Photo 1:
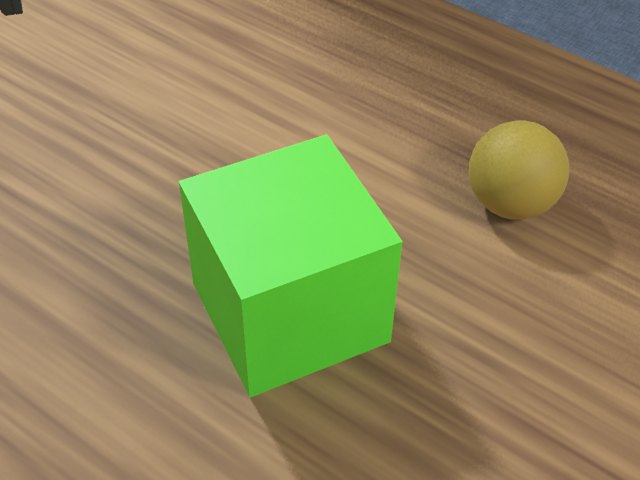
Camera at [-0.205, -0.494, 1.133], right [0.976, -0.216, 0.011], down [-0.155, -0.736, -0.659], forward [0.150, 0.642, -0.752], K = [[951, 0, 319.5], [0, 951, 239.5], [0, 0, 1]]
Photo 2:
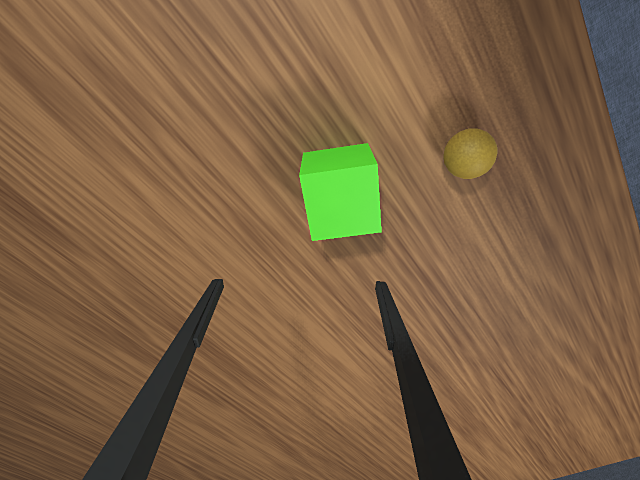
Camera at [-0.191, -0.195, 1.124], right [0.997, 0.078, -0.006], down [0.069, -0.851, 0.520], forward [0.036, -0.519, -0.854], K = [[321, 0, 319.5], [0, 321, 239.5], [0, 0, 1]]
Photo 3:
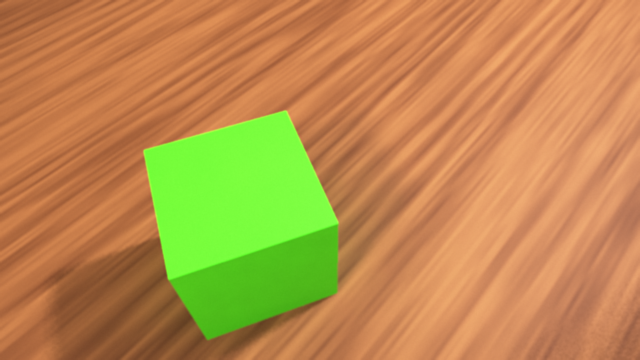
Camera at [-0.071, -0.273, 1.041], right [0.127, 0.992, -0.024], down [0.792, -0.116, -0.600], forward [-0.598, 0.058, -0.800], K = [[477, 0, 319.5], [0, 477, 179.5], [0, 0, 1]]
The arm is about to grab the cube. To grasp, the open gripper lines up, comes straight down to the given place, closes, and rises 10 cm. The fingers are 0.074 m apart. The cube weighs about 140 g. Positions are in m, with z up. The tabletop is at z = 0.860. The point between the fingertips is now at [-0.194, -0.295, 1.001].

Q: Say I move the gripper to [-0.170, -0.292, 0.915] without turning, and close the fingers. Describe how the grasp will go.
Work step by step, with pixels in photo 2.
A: Open fingertips: [288, 204] and [392, 206]
Their height above the table: 0.055 m
Way in: clear.
Between the pads: nothing. They close 0.002 m short of it.
Answer: The fingers miss it, and close on air.

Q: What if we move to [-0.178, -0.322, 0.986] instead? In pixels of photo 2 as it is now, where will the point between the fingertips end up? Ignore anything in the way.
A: [327, 305]

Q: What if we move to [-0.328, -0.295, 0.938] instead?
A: [96, 207]

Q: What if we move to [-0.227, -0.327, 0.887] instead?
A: [266, 223]

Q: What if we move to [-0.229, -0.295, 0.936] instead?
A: [251, 216]
